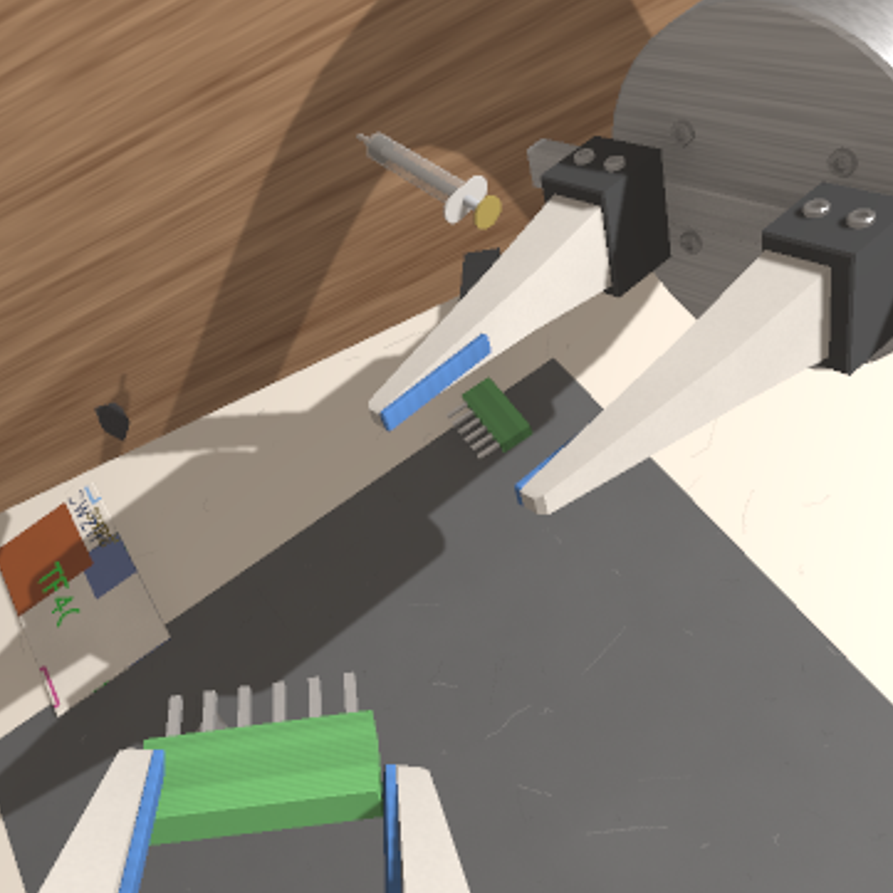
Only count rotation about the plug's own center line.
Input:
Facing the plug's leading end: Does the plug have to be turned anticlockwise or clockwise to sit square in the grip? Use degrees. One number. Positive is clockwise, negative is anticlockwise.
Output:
-12
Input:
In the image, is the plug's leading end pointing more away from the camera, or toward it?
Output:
Away
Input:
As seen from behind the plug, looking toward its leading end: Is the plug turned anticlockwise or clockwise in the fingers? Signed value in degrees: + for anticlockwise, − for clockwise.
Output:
12
